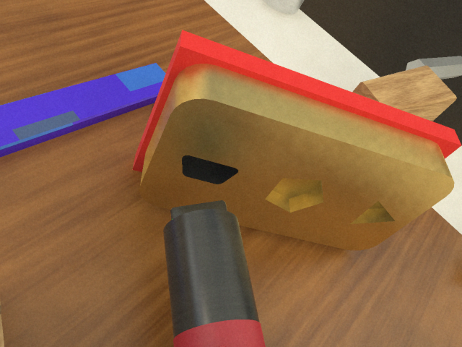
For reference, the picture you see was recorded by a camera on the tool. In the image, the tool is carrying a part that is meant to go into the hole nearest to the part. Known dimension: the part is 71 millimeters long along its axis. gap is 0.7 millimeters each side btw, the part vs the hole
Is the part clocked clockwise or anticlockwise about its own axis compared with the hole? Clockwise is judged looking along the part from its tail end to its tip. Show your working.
Across its tip, its midline runs from (173, 214) to (223, 206)
Matched to the hole, that would run from (174, 209) to (221, 211)
So it's rolled about 23° anticlockwise
Final answer: Anticlockwise

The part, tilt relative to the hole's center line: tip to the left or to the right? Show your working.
Tip at (198, 210)
30 mm back along its center line: (214, 313)
If it were straight, that would be at (192, 311)
The difference has a component of 22.1 px to the right
At about 4.01 px/mm, that's 22.1 / 4.01 = 5.5 mm
Its tail end leans asin(5.5 / 30) = 11° that way, so its tip points to the left
Final answer: Left

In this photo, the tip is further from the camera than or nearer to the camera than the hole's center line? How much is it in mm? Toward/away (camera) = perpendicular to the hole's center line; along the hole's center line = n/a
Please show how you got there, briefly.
Tip at (198, 210), hole at (206, 171)
Gap along the axis ≈ 10.1 mm
Pushed straight in, it lands at (200, 182)
Its miss has a component of 11.7 px further from the camera
Scale that way ≈ 2.05 px/mm
Offset = 11.7 / 2.05 = 5.7 mm
Final answer: 5.7 mm further

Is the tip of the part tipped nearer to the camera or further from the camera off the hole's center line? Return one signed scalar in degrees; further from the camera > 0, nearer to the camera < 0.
-4
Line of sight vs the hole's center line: 51°
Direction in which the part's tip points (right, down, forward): [-0.18, -0.81, 0.55]
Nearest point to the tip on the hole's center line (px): (205, 199)
